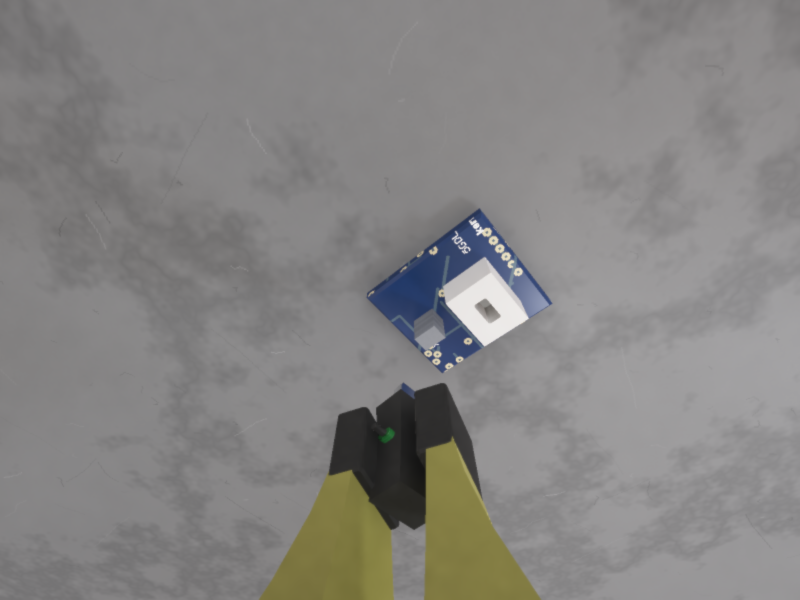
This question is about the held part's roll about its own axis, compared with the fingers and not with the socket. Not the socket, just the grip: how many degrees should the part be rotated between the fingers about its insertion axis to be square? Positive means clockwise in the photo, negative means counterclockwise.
23°
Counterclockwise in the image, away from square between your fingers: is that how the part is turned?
Yes
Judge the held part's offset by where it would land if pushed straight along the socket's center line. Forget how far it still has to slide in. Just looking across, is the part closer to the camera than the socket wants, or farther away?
farther away
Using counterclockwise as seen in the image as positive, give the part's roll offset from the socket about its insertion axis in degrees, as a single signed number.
5
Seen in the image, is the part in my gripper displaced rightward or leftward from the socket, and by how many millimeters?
Leftward, 20.3 mm
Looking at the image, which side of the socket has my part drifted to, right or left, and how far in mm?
Left, 20.3 mm
